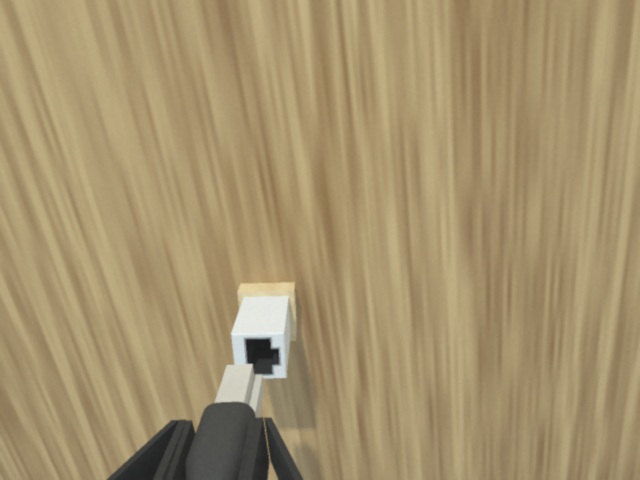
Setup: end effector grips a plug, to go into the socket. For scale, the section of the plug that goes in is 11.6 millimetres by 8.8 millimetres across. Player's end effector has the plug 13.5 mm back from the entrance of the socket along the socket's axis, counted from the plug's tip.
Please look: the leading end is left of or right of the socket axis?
Left

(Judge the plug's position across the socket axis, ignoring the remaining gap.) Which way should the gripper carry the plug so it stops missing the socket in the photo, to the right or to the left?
It should carry it to the right.

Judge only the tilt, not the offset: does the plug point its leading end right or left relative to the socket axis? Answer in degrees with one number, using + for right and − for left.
0

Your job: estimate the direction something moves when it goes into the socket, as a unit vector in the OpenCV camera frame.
[-0.02, -0.33, 0.94]

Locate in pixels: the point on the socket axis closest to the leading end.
(252, 387)

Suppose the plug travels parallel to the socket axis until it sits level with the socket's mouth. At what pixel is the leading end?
(249, 352)

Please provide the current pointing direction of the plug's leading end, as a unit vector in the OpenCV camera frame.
[-0.01, -0.33, 0.94]

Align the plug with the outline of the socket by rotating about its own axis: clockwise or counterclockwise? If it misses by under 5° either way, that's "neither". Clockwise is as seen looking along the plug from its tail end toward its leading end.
neither

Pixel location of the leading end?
(242, 382)
